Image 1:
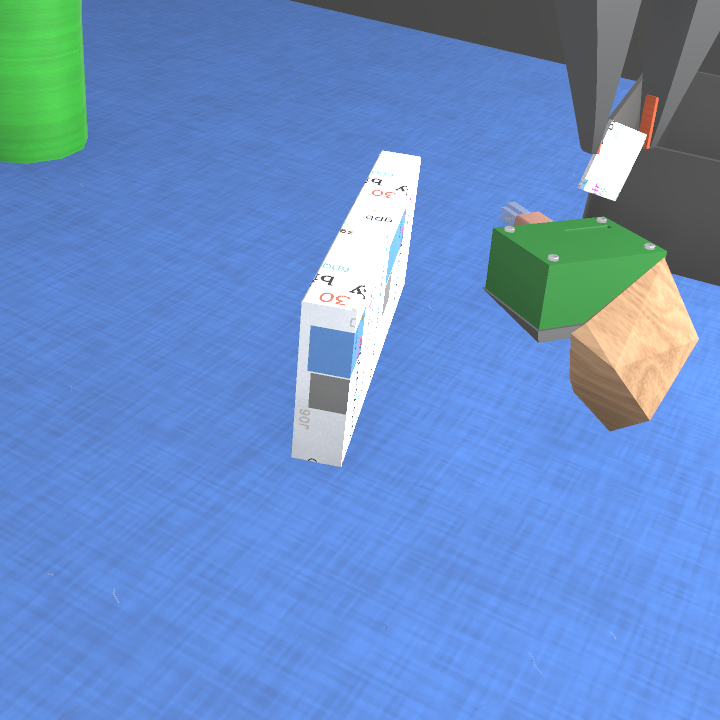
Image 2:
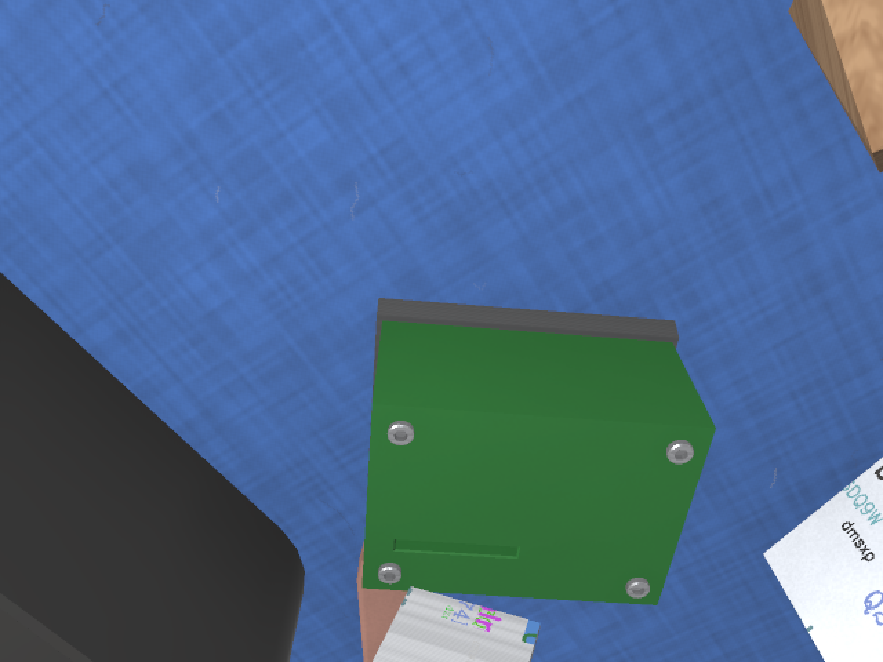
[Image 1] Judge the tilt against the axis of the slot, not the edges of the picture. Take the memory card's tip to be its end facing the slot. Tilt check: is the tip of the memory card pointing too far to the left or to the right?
left

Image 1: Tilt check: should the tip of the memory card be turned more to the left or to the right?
right

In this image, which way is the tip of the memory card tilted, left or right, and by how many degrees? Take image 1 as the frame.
Left, 15 degrees

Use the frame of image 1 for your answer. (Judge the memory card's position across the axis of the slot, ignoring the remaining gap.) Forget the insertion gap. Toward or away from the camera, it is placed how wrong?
Too much toward the camera

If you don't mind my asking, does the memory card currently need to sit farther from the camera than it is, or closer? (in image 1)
farther

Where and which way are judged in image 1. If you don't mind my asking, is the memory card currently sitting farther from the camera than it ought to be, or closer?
closer

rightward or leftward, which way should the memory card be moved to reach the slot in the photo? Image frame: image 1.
leftward

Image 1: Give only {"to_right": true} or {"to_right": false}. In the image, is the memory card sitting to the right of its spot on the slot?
{"to_right": true}

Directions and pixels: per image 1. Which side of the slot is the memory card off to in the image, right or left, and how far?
Right, 1.0 mm

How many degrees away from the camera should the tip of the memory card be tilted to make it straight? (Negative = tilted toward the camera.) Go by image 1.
12°

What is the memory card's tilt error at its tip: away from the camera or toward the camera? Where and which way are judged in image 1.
The tip is off by 12° toward the camera.

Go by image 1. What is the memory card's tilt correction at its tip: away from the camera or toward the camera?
The tip needs 12° away from the camera.
